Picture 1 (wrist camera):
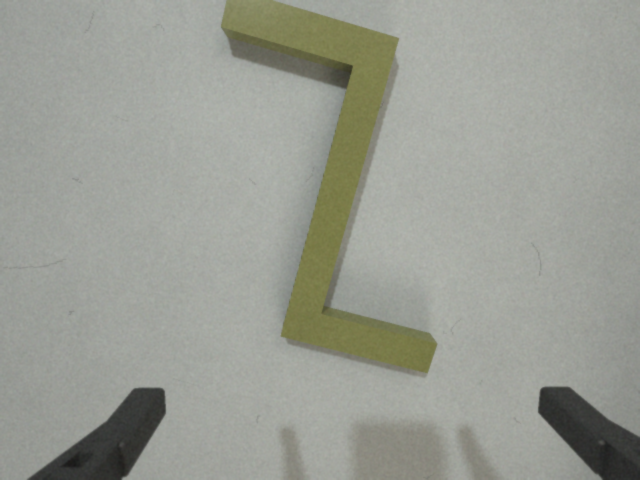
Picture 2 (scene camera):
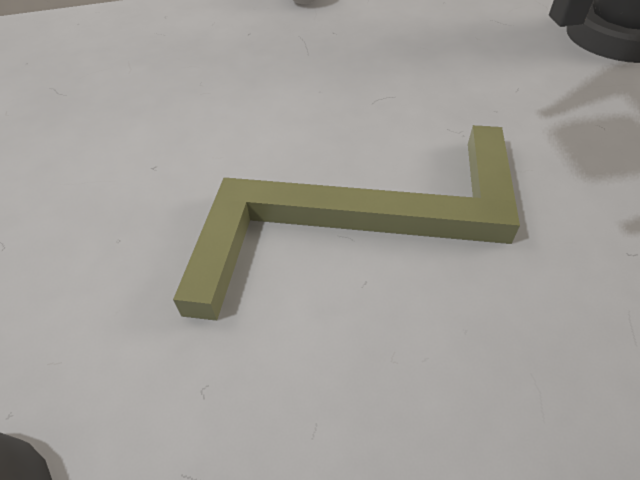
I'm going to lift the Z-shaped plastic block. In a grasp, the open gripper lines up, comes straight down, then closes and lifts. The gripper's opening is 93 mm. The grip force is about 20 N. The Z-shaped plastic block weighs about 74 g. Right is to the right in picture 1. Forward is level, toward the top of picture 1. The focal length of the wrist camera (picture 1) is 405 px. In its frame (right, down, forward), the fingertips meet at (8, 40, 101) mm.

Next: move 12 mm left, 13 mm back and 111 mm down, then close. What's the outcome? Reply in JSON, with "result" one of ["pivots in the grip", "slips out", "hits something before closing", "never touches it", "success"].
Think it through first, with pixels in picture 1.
Open fingertips: (220, 306) and (397, 306)
Their height above the table: 21 mm
Way in: clear.
Between the pads: nothing. They close 6 mm short of it.
Answer: {"result": "never touches it"}

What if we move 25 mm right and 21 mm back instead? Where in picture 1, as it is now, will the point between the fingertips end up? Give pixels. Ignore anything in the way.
(450, 473)

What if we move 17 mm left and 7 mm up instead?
(282, 418)

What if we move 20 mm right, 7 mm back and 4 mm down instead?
(427, 416)

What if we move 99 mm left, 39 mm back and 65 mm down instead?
(102, 401)

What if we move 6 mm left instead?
(330, 400)

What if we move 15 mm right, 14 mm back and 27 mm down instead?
(391, 393)

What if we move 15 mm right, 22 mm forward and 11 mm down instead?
(407, 300)

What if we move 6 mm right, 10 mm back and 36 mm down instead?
(361, 368)
